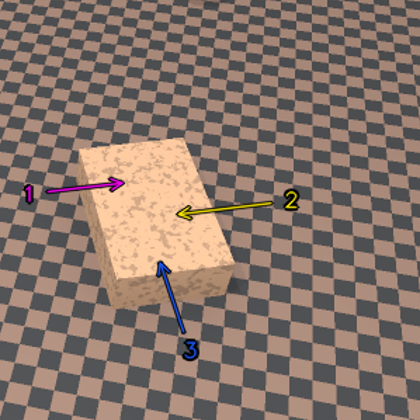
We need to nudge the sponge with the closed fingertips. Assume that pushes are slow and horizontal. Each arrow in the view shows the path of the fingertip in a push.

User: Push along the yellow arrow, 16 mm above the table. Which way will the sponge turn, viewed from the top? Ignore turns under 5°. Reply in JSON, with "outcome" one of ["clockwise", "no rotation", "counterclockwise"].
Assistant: {"outcome": "no rotation"}
